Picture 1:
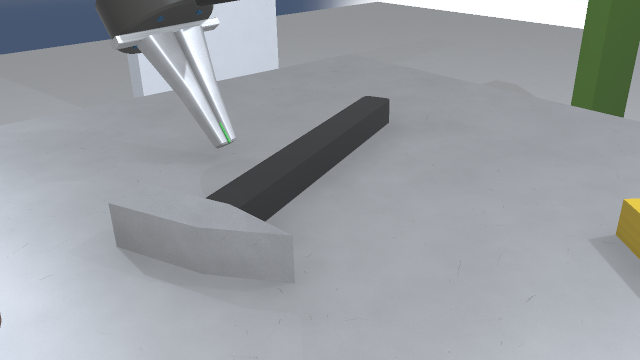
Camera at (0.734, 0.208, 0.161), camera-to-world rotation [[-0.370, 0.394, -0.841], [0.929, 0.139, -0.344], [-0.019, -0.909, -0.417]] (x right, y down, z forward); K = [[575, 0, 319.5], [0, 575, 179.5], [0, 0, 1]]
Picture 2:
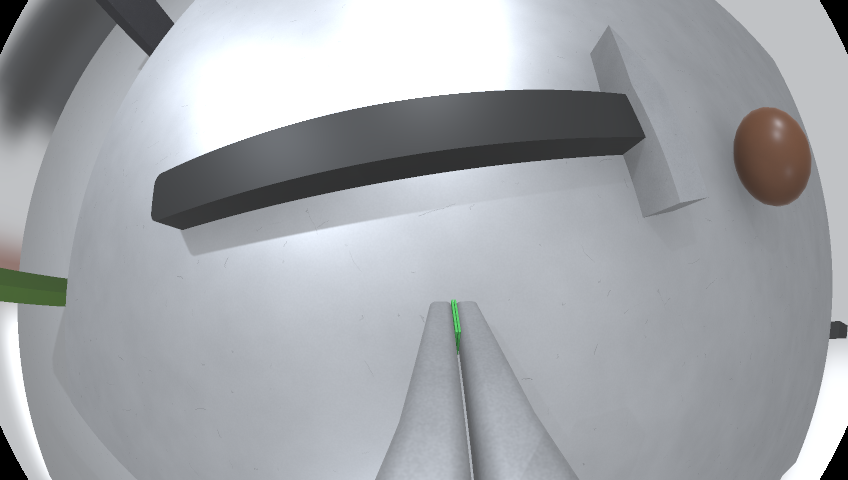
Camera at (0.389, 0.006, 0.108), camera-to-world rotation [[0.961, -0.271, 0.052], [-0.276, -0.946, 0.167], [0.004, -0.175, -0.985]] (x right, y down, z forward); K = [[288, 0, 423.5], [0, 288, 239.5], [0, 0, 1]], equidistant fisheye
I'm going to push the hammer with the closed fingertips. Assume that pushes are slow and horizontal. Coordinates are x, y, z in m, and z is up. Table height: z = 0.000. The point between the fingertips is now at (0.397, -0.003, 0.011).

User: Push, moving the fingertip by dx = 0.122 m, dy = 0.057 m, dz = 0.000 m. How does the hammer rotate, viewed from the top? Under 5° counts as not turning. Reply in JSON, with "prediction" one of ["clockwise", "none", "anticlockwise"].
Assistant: {"prediction": "none"}
